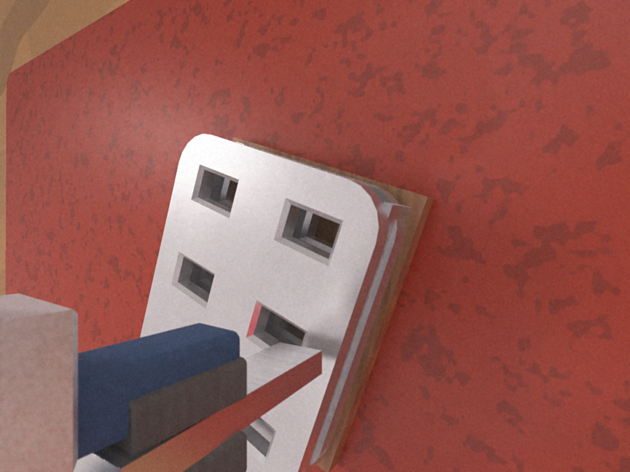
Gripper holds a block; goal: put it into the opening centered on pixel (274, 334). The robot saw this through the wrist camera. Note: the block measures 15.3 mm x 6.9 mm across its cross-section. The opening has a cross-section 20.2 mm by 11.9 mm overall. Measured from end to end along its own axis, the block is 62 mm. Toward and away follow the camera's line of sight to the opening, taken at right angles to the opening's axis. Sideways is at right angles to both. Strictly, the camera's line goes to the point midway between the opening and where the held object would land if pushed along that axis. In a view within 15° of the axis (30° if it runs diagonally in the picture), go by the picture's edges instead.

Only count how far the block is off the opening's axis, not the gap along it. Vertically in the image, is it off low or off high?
Low
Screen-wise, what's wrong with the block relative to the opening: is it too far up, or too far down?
It's too far down on the screen.
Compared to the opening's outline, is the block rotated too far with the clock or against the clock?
against
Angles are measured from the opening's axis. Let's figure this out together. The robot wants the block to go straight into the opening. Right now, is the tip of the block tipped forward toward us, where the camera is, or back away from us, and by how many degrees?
Back away from us, 2.6 degrees.
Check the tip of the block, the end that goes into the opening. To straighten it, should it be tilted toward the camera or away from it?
Toward the camera
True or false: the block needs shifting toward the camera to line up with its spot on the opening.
False
